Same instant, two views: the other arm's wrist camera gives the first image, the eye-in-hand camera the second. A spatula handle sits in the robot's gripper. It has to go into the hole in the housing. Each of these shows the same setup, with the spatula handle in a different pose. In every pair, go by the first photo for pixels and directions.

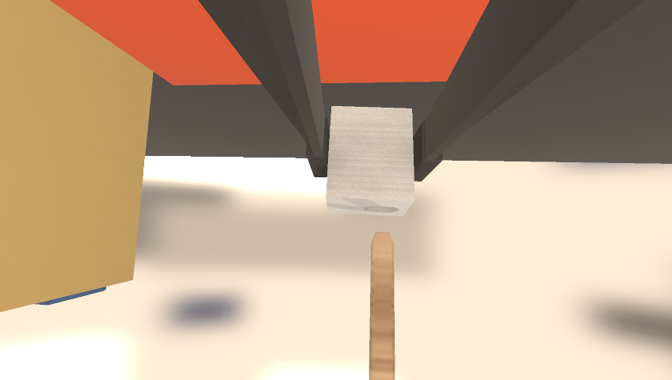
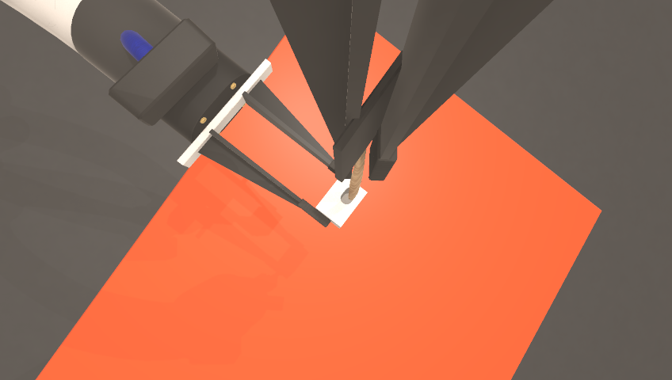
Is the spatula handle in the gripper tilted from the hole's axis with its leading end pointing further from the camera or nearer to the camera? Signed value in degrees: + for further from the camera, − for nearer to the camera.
3
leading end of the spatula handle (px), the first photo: (382, 232)
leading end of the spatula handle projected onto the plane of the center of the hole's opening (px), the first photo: (382, 211)

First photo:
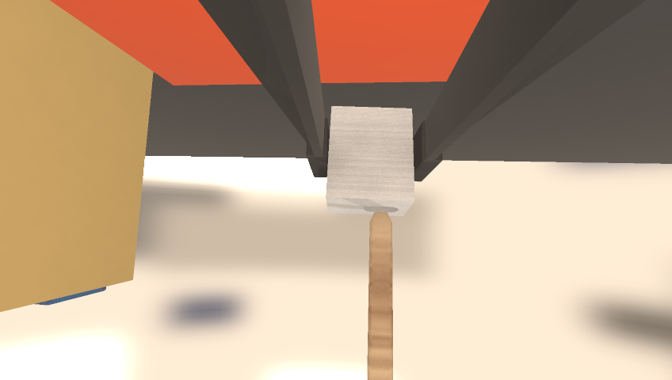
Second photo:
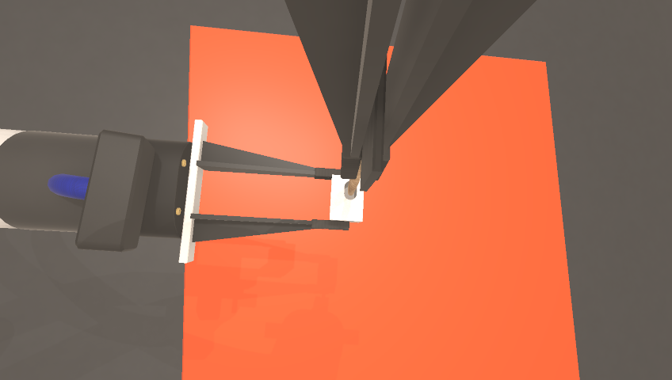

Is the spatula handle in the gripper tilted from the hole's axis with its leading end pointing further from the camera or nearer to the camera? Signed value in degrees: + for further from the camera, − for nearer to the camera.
0
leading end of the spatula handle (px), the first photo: (381, 213)
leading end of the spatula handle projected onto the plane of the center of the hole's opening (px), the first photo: (381, 209)

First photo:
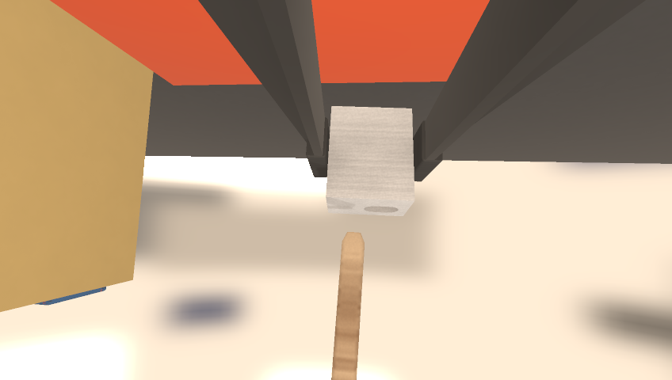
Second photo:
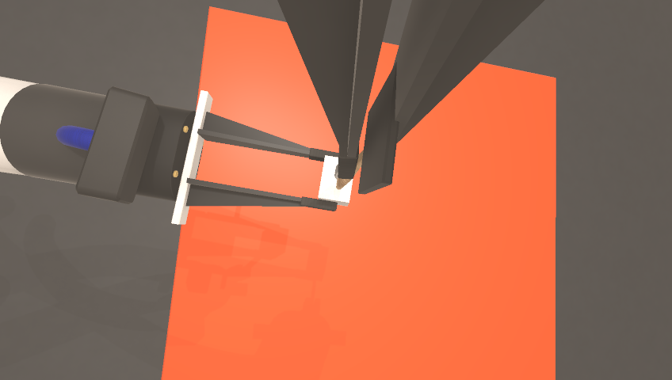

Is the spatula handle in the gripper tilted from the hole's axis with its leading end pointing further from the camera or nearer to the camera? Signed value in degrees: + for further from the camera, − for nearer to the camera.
-5
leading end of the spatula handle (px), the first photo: (353, 232)
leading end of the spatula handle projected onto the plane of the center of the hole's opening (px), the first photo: (354, 208)
